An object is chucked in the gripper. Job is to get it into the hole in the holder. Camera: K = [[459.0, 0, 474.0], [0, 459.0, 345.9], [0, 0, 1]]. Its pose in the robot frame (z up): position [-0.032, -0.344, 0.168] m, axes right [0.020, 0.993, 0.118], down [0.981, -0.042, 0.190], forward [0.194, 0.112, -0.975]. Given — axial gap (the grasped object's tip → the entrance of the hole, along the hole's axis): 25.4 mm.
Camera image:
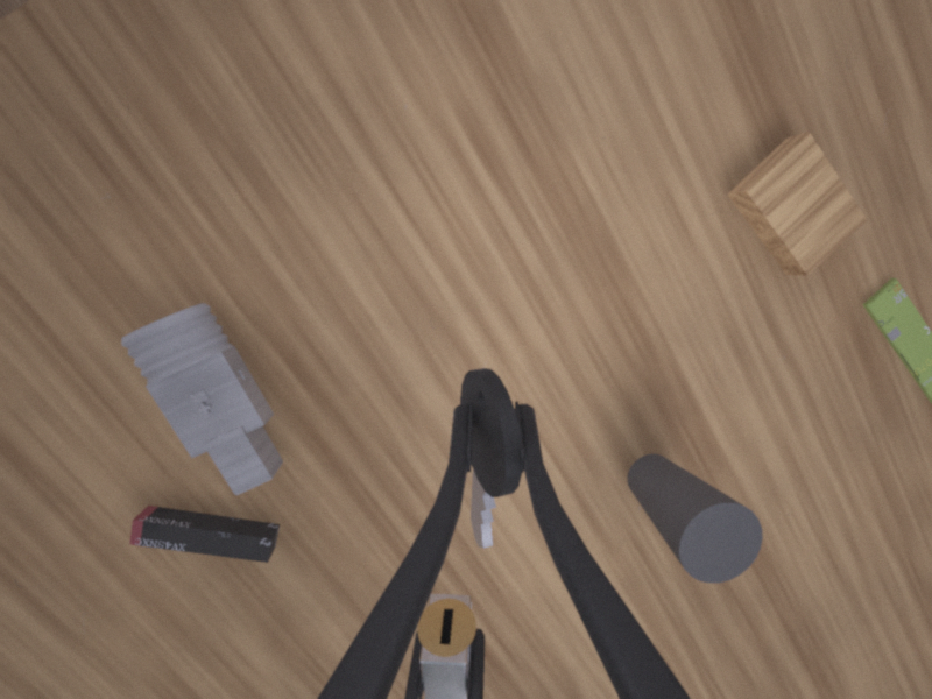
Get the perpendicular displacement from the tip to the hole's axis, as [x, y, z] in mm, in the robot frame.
[1.2, -9.2, 3.4]

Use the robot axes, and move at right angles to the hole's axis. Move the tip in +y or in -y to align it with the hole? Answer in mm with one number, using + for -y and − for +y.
9

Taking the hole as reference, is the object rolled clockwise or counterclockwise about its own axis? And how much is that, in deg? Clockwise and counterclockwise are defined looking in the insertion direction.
23° counterclockwise

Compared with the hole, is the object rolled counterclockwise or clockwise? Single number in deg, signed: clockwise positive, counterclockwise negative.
-23

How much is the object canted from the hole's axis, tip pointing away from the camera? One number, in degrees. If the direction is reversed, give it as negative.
1

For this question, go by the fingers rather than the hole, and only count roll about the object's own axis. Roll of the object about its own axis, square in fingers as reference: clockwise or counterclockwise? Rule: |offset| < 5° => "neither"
counterclockwise

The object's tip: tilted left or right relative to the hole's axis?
left

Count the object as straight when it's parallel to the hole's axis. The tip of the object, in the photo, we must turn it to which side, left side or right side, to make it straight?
right

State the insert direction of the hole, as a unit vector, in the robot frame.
[0.96, 0.02, -0.28]

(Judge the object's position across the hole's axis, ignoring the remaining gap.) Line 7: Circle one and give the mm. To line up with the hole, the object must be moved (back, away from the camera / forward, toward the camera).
Forward, toward the camera, 4 mm
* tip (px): [481, 540]
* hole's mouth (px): [447, 626]
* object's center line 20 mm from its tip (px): [485, 477]
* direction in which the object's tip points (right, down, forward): [-0.04, 0.88, 0.47]
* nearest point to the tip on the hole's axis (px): [442, 558]
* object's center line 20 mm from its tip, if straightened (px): [480, 476]
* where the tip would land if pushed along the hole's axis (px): [481, 608]
